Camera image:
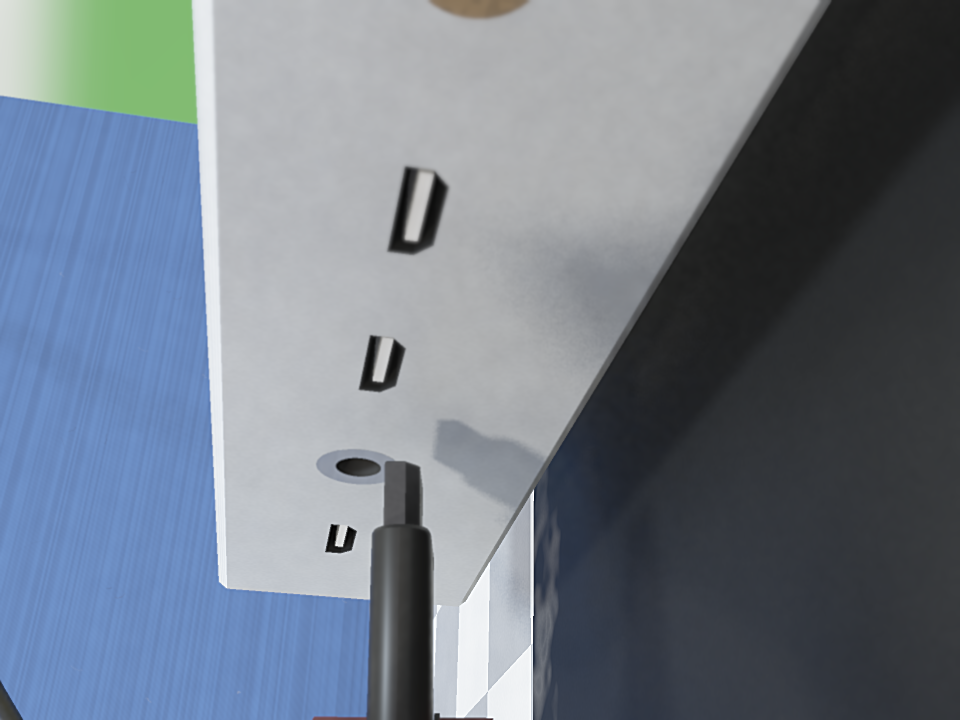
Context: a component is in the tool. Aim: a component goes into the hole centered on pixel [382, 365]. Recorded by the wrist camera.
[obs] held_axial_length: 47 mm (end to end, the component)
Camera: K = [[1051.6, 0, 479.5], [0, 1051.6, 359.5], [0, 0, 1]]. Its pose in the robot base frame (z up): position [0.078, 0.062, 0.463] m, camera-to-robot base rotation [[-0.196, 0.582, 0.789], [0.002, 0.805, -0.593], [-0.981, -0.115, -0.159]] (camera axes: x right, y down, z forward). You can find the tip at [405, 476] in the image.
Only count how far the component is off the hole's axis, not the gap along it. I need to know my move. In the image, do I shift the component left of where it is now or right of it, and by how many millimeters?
Left of it, 3.9 mm
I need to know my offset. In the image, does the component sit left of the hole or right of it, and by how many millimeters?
Right of it, 3.9 mm
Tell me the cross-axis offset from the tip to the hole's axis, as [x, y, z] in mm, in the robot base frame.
[-13.4, 1.4, 5.2]
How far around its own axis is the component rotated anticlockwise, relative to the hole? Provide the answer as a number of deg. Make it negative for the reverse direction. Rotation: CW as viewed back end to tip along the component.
10.5
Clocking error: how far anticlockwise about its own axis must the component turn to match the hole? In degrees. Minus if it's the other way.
-10.5
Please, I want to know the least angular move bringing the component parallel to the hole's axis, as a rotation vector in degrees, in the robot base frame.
[3, 0, 6]
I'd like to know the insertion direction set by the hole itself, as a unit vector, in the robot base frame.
[-0.10, -0.99, 0.00]
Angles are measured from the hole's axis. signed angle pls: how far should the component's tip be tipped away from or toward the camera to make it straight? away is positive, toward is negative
+6.7°
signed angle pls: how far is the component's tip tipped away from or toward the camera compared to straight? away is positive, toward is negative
-6.7°
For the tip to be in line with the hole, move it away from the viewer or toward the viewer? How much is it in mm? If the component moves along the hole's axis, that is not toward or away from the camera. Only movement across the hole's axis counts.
toward, 13.9 mm
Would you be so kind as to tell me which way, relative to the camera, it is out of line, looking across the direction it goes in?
Away from the camera
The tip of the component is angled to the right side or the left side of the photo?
It is angled to the left side.
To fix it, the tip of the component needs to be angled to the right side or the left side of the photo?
It needs to be angled to the right side.
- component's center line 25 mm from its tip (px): [402, 667]
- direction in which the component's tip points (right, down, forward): [-0.01, -0.92, 0.40]
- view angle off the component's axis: 72.6 degrees
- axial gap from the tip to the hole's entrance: 9.0 mm
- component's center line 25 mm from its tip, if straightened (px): [394, 662]
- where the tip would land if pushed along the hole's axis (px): [408, 417]
